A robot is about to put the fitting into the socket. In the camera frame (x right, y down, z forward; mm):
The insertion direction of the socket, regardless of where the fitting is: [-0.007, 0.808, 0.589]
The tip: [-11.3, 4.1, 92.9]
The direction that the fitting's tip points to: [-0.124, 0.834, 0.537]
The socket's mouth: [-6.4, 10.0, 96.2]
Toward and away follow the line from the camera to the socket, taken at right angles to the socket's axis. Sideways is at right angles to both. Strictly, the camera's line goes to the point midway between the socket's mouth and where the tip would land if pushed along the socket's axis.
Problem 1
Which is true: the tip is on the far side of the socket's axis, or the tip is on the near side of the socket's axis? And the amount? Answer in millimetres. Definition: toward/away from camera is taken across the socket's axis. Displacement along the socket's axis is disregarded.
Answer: 1.4 mm to the far side
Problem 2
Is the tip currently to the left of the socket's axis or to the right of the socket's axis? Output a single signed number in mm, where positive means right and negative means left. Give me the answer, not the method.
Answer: -4.8
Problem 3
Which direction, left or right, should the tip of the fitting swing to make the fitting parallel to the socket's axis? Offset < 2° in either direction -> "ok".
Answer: Right
